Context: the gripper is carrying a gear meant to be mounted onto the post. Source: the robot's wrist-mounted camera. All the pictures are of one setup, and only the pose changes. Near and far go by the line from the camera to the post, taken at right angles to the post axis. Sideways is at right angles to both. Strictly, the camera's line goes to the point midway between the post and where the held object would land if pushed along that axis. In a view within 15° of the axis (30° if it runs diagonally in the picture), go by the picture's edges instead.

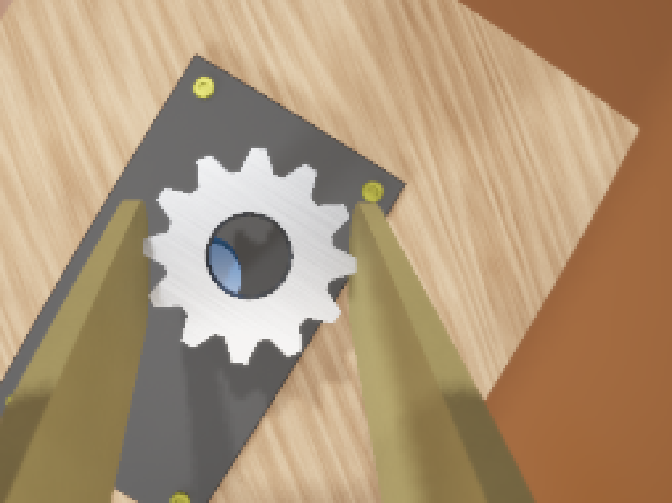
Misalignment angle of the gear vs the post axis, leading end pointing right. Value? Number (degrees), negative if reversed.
1

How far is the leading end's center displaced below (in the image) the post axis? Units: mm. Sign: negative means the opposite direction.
-4

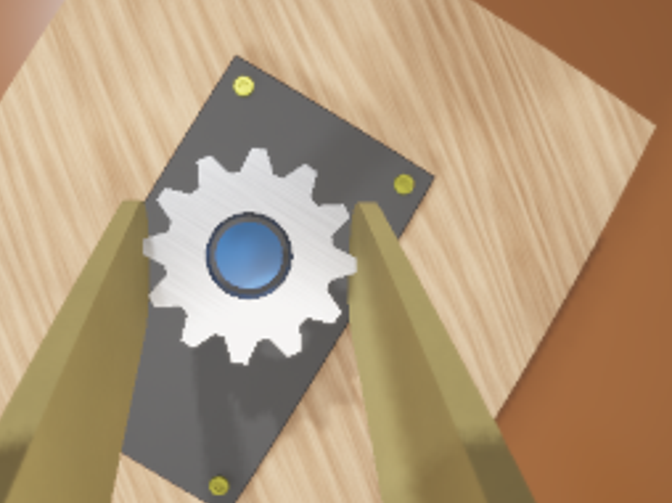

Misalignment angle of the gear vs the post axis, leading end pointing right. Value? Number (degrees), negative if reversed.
0

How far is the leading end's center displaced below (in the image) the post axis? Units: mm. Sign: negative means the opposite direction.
0

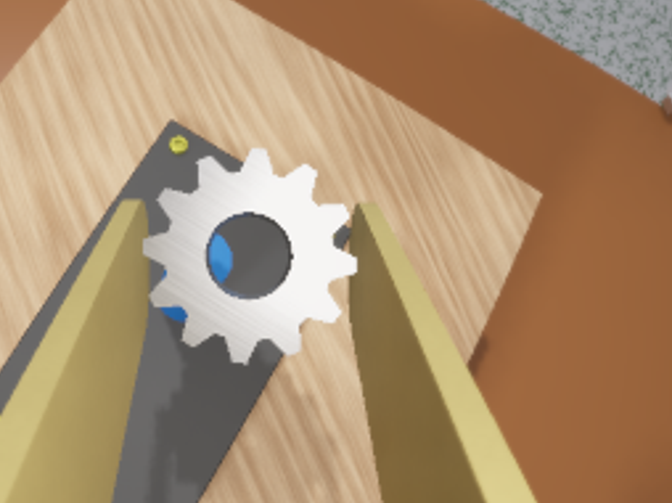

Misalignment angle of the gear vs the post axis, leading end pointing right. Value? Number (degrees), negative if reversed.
1

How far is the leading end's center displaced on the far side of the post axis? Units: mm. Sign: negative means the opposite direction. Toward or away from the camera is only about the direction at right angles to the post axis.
-2
